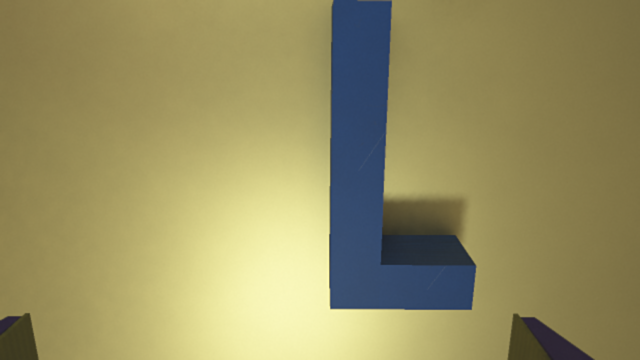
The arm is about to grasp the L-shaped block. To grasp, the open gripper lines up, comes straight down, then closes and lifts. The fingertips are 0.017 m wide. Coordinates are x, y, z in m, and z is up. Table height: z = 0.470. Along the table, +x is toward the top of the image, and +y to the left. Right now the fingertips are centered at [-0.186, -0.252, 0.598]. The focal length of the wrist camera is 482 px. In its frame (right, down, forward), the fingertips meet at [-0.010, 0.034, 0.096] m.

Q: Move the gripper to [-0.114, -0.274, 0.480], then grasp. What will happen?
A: It's held firmly, and lifts cleanly.

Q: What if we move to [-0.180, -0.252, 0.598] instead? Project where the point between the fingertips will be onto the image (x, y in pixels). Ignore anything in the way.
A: [268, 328]

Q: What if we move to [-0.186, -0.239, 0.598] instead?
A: [206, 350]

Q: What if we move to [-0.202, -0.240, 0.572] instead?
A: [236, 341]
